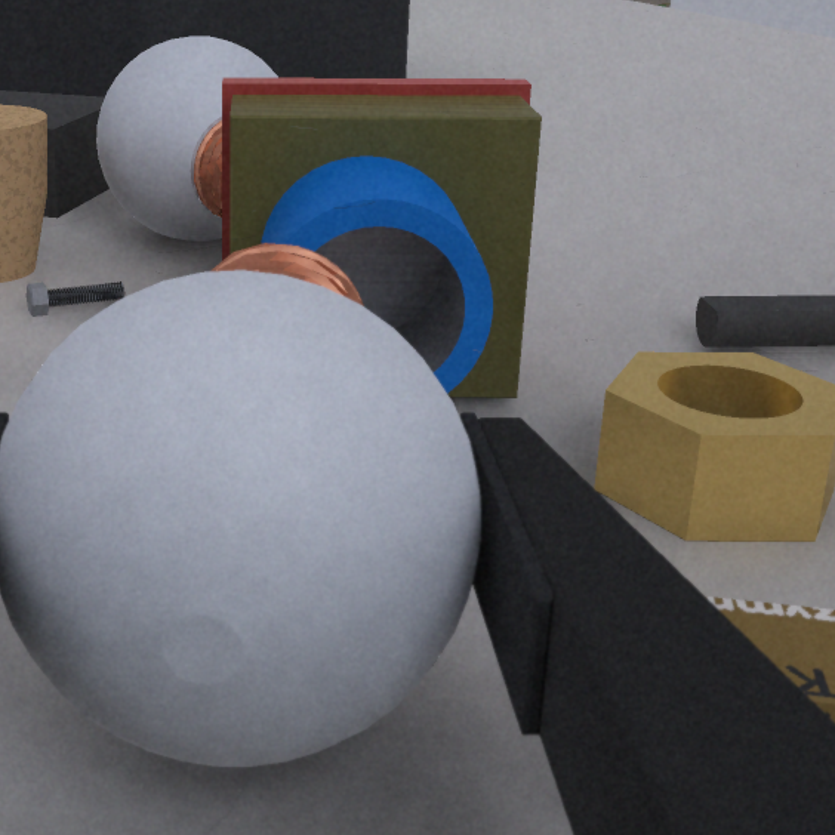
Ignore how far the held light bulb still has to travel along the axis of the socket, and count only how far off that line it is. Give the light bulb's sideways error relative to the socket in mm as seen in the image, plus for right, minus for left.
-14 mm
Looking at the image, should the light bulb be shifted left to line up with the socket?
No
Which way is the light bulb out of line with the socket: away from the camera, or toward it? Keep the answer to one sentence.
It is out of line toward the camera.
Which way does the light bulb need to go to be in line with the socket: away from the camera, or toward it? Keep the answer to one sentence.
It needs to go away from the camera.
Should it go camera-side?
No.
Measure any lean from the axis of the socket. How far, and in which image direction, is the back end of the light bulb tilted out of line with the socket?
5° to the left
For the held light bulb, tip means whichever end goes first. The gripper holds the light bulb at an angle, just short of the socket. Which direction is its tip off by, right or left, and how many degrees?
Right, 5 degrees
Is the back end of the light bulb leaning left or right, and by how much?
Left, 5°
